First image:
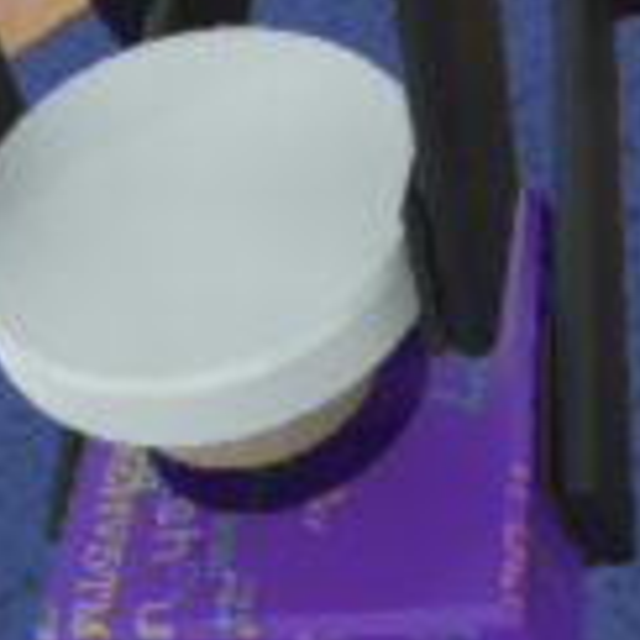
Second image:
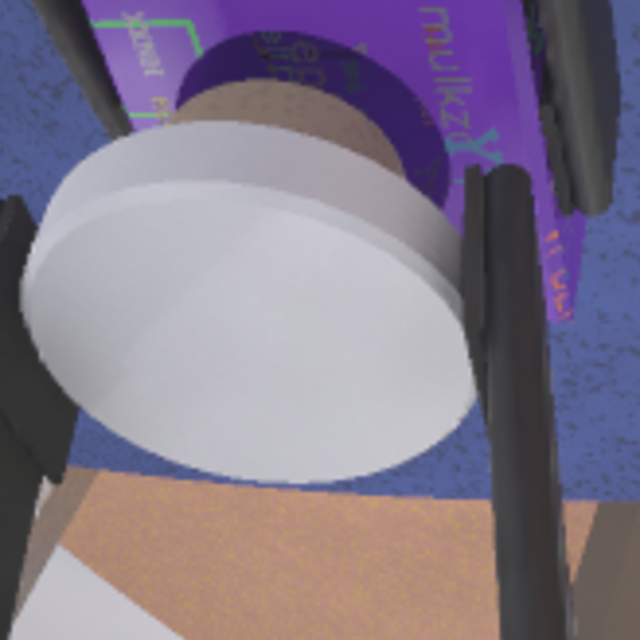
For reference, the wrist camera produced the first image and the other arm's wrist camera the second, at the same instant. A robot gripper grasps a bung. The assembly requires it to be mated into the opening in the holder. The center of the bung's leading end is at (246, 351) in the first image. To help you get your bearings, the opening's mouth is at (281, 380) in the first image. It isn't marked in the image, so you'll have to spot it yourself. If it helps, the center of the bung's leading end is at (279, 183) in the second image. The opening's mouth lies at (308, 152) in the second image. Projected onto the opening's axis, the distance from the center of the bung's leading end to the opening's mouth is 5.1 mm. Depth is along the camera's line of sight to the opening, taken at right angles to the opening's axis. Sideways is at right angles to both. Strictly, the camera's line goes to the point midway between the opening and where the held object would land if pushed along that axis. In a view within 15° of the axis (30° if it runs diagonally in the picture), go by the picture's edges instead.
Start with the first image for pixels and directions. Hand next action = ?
Swing the bung's back end 7° left and 7° farther from the camera, pivoting on its leading end. Shift the bung 1 mm right and 1 mm closer to the camera. Then slide it straight in.
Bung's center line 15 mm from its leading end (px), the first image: (210, 251)
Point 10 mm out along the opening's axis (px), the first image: (243, 318)
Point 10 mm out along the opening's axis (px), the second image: (280, 216)
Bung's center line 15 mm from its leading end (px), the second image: (259, 290)
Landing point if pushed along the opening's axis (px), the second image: (293, 152)
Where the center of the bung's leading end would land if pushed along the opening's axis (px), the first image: (265, 381)

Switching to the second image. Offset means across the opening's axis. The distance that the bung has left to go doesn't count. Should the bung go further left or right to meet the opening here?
right

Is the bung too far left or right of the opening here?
left
